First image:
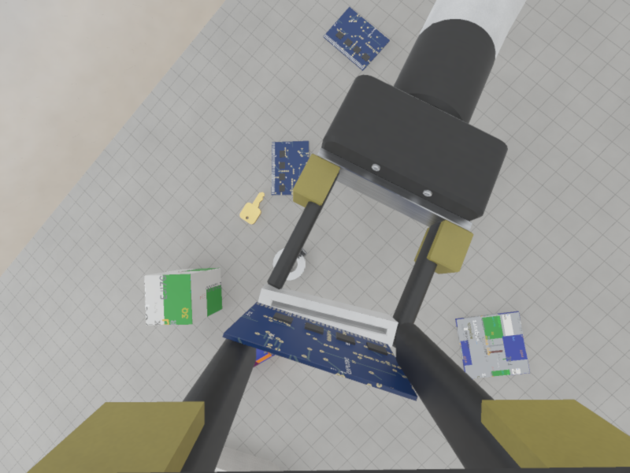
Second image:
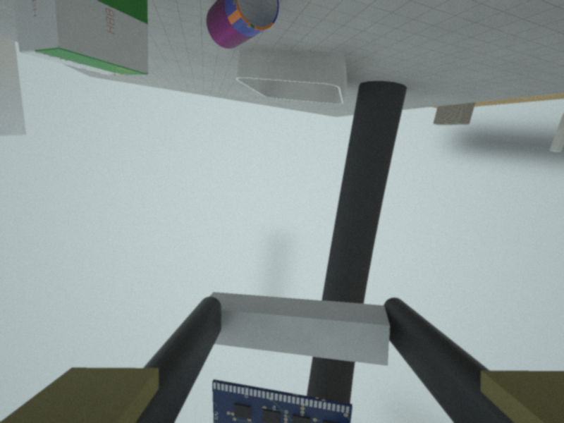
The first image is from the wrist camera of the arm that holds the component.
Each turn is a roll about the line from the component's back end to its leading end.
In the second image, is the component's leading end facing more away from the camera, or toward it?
toward
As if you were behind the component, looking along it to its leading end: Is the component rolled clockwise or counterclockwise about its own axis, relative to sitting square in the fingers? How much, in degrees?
clockwise, 17 degrees
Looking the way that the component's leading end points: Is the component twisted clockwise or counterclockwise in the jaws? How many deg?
clockwise, 17 degrees
